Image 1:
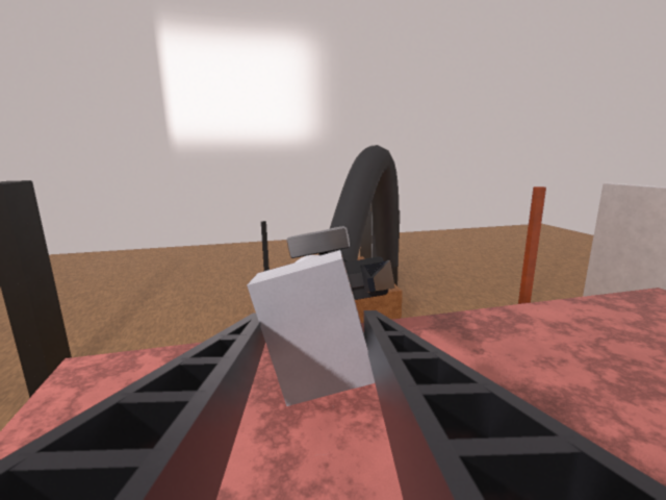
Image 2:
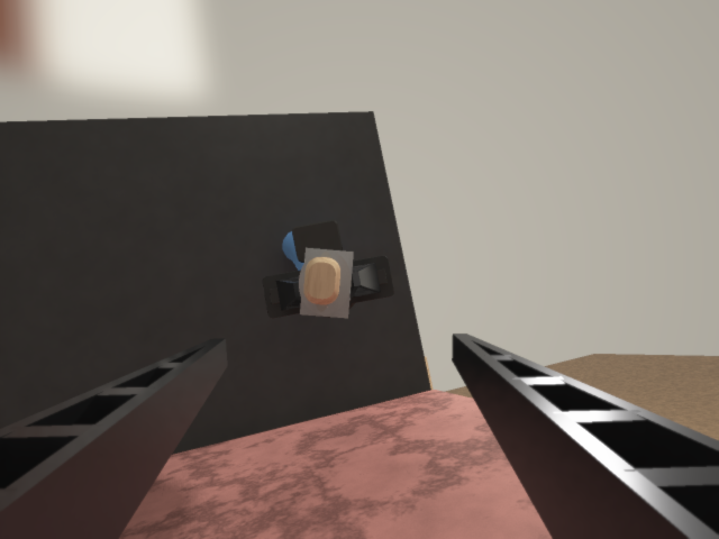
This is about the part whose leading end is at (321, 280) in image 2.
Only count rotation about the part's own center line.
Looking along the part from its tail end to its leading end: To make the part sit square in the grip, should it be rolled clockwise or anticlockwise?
Clockwise

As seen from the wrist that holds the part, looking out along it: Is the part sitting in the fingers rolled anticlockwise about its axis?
Yes

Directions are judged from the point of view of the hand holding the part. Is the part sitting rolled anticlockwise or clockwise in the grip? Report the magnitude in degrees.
Anticlockwise, 15 degrees

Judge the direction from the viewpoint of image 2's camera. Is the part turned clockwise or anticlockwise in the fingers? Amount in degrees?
Clockwise, 15 degrees
